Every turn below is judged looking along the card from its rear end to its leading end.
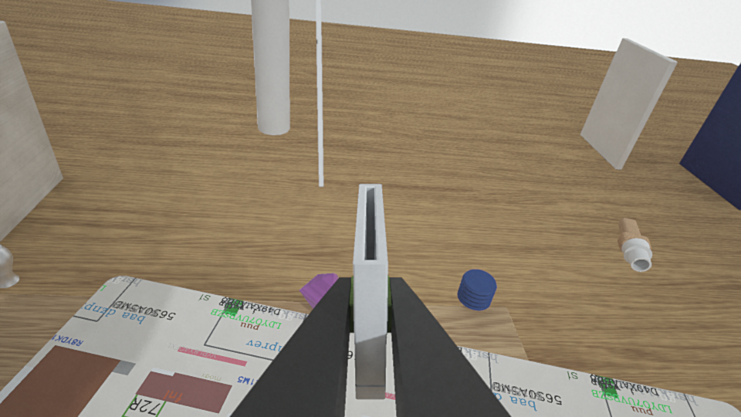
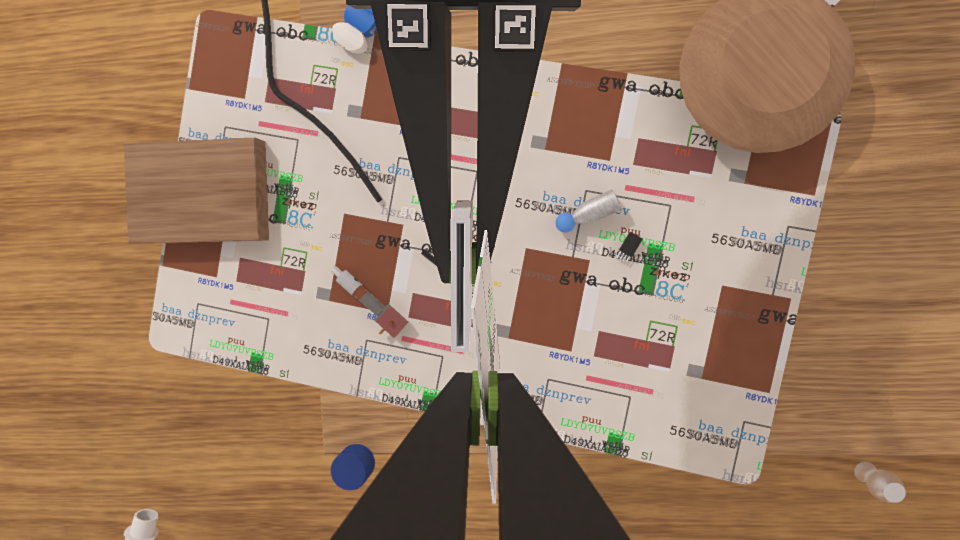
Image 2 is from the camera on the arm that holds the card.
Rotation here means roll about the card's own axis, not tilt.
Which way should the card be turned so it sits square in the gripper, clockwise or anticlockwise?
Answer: Clockwise
